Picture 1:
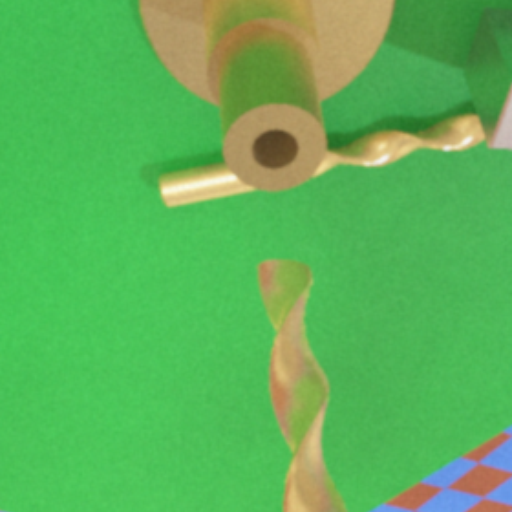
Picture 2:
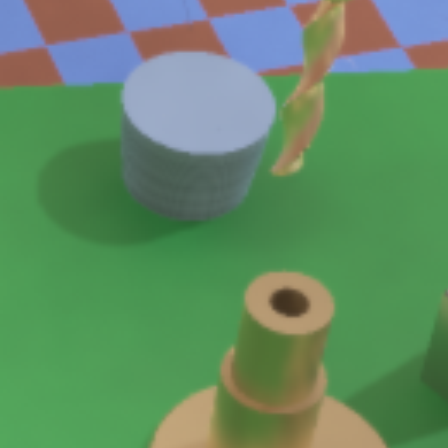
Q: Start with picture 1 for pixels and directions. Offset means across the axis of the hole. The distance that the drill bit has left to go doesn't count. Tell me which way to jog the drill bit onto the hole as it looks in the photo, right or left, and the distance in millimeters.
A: Right, 0.9 millimeters

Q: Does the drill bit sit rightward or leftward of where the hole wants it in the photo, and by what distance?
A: Leftward, 0.9 mm

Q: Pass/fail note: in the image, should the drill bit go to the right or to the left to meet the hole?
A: To the right

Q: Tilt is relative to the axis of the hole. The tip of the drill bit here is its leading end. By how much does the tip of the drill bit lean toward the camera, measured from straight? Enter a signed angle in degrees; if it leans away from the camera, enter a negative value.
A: 2°

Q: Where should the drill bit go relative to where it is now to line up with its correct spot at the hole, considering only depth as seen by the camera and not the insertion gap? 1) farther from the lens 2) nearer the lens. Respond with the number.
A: 1

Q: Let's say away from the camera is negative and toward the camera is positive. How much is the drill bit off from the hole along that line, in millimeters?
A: +6.2 mm

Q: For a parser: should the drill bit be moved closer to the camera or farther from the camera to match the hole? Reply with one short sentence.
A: It should be moved farther from the camera.
